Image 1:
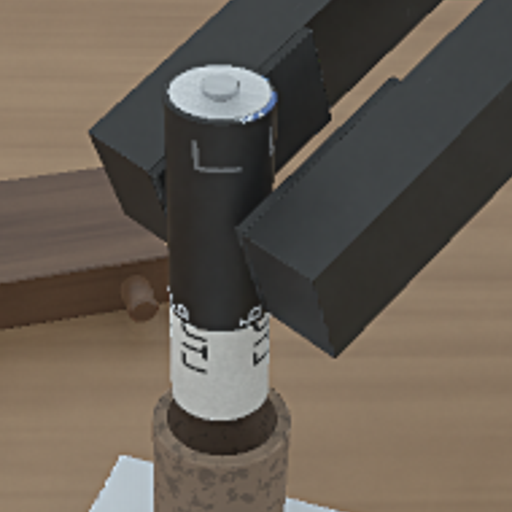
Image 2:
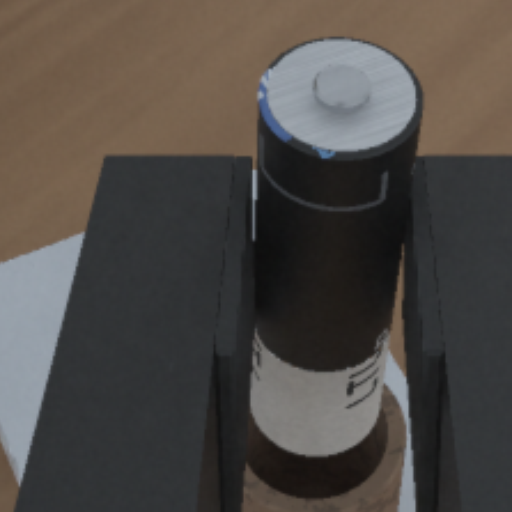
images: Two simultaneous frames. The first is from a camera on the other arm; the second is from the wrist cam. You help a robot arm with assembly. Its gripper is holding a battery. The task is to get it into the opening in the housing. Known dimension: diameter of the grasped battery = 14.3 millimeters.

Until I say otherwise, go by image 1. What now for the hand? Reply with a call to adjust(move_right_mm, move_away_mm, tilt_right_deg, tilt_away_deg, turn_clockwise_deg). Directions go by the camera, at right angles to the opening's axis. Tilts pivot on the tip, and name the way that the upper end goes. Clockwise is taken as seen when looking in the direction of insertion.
adjust(0.4, 0.3, 1, -1, 0)
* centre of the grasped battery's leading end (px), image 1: [220, 389]
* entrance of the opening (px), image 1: [222, 416]
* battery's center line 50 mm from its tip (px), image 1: [220, 91]
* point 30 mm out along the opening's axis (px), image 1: [226, 259]
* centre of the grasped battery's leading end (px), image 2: [314, 399]
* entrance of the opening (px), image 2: [313, 430]
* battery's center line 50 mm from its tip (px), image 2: [341, 93]
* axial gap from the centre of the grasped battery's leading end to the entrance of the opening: 5.8 mm
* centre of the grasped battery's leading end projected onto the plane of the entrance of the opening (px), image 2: [313, 426]
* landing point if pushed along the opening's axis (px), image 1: [219, 418]
